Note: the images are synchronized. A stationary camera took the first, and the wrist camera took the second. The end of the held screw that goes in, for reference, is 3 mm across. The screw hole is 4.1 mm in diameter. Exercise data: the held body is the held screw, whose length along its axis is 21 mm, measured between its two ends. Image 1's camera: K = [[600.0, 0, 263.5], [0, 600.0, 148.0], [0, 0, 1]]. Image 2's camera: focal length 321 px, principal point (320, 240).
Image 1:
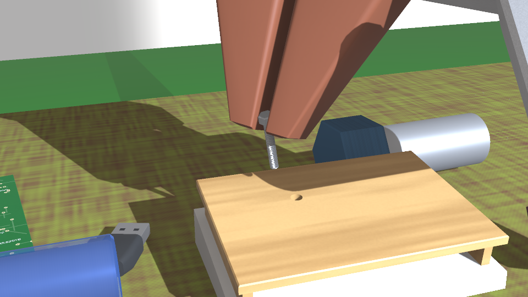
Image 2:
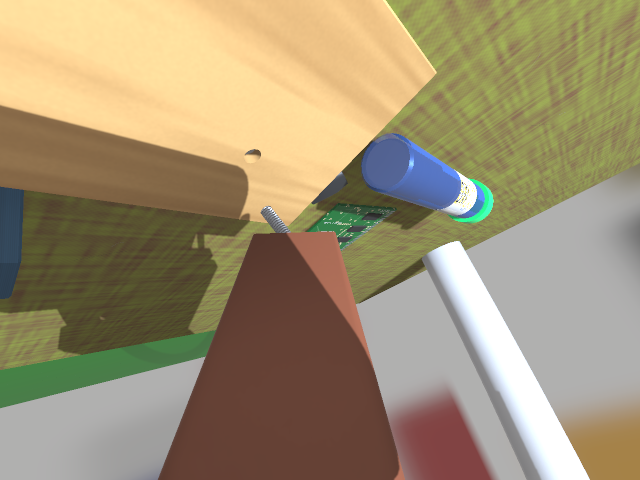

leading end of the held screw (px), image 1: (274, 166)
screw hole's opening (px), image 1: (296, 197)
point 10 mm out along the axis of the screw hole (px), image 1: (297, 170)
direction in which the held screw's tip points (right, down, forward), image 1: [0.13, 0.81, 0.57]
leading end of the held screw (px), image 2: (265, 209)
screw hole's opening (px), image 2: (252, 156)
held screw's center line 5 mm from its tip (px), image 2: (277, 224)
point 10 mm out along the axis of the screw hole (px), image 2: (269, 189)
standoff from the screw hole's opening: 8.4 mm
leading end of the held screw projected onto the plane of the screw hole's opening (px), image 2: (252, 184)
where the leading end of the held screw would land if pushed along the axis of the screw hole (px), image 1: (274, 188)
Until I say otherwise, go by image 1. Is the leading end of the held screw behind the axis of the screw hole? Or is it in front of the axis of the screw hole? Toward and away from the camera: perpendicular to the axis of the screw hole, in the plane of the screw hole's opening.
behind
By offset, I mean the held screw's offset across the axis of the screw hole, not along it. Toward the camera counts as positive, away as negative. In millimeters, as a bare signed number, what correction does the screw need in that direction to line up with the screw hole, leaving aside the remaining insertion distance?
5.3
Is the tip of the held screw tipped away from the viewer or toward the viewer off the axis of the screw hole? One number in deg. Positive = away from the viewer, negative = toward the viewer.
9
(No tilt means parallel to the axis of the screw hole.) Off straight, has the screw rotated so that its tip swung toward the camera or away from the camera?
Away from the camera
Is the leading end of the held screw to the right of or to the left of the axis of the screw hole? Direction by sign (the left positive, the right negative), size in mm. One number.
7.6
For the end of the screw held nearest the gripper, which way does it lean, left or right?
left
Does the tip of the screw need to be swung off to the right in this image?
No.
